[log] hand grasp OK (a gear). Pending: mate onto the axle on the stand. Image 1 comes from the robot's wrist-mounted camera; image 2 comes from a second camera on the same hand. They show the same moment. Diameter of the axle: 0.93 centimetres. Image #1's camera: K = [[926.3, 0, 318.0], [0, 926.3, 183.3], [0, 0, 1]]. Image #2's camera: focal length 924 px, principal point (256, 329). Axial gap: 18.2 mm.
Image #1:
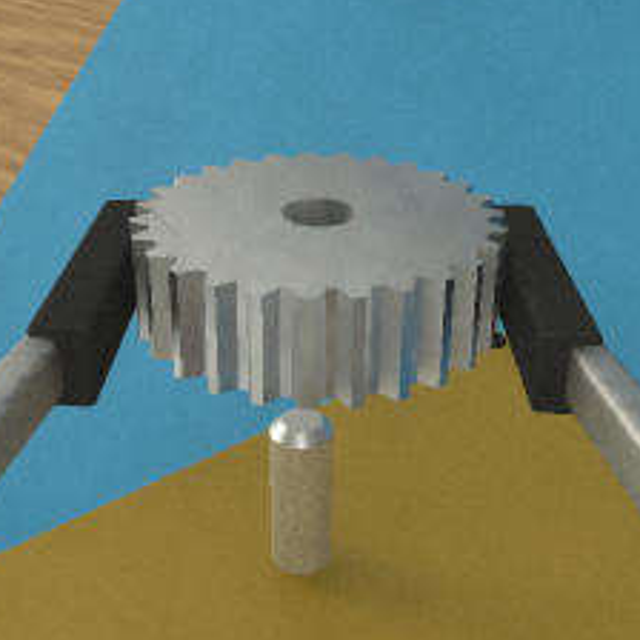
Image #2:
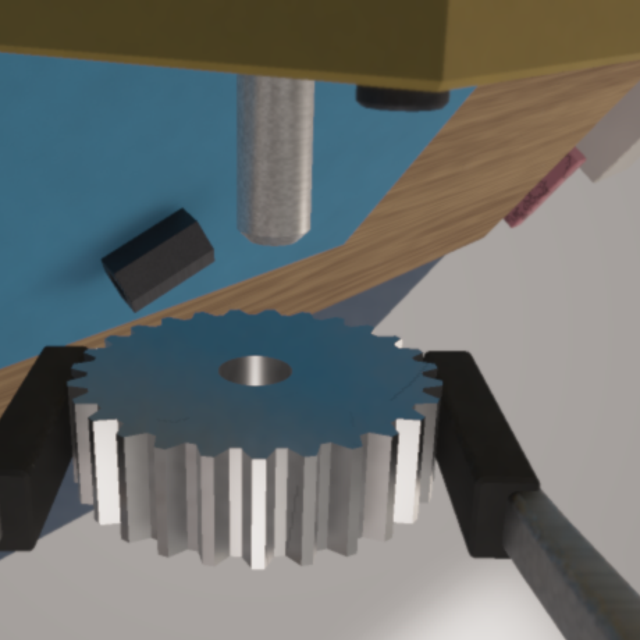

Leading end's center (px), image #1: (317, 306)
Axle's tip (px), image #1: (301, 419)
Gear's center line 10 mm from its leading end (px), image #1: (318, 240)
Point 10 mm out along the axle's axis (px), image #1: (301, 359)
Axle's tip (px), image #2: (273, 239)
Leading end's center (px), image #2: (255, 370)
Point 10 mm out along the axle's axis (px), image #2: (272, 314)
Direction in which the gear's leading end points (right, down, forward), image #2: [0.01, -0.94, -0.35]
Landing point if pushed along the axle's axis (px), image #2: (256, 238)
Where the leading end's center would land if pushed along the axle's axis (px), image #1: (316, 417)
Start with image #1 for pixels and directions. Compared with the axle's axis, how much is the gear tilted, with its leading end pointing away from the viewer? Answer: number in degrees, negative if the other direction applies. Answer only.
0
